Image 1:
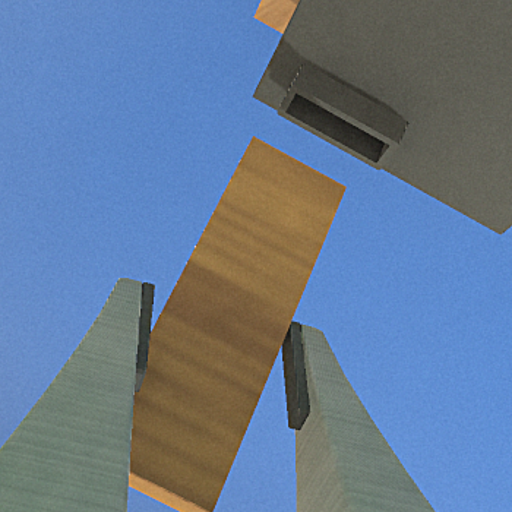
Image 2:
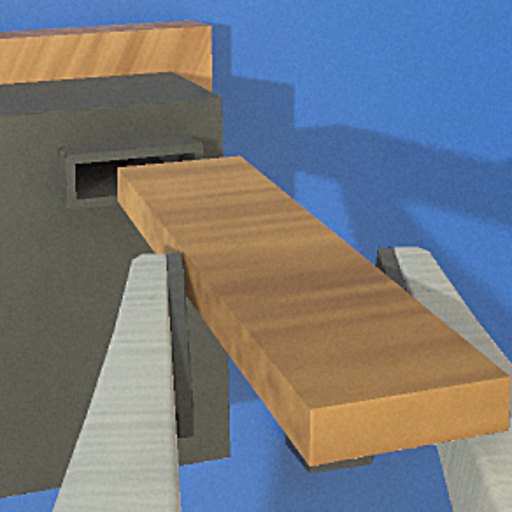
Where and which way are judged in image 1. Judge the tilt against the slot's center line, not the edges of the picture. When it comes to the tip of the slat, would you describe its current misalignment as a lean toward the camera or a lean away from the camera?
Away
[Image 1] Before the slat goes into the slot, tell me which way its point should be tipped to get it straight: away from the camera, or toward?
Toward
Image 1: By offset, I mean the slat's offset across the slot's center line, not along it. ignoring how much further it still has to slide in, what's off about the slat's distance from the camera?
it's too far
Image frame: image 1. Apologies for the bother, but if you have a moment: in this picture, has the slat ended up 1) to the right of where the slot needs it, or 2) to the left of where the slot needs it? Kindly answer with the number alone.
2
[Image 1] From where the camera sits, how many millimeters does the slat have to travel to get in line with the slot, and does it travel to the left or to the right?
3.9 mm, to the right
